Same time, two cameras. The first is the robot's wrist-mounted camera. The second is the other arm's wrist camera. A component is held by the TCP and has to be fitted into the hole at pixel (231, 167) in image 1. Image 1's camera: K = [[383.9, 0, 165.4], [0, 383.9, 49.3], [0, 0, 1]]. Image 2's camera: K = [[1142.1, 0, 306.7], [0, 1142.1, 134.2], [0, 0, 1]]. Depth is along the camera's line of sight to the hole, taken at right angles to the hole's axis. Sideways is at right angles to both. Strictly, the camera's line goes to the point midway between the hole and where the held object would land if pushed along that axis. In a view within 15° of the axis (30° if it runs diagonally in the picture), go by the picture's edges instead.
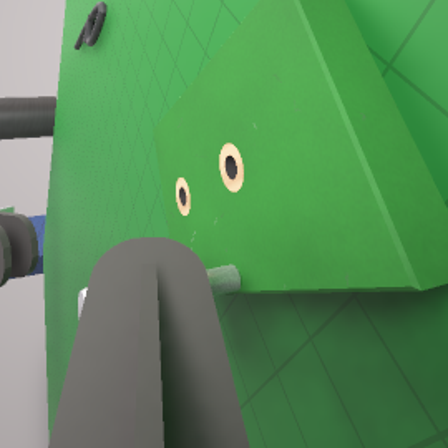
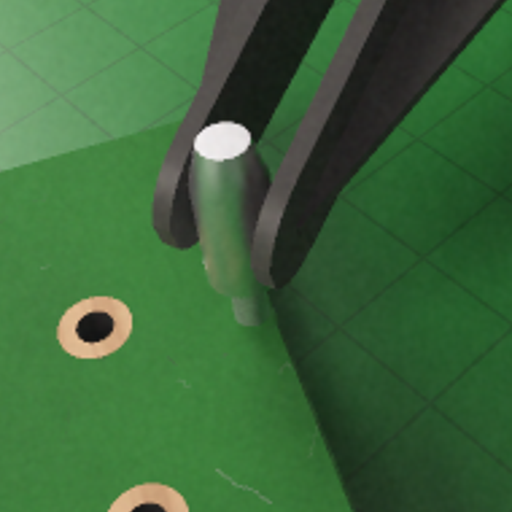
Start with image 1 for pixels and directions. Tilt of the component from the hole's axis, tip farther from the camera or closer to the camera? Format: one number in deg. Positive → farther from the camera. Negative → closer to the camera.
+4
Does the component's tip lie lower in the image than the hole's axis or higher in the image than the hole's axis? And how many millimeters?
lower, 24.1 mm
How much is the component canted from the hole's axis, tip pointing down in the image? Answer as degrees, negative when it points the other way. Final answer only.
0
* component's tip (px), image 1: [236, 277]
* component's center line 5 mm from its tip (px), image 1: [218, 281]
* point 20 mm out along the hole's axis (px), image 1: [155, 174]
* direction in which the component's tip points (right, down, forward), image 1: [0.91, 0.05, 0.41]
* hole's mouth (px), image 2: [95, 327]
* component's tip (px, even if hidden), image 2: [252, 316]
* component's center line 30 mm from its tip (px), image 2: [228, 176]
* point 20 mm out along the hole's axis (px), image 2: [68, 246]
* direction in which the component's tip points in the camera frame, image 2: [0.08, 0.74, 0.66]
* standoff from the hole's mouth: 1.0 mm
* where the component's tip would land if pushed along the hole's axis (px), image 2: [253, 319]
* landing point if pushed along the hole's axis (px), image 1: [240, 276]
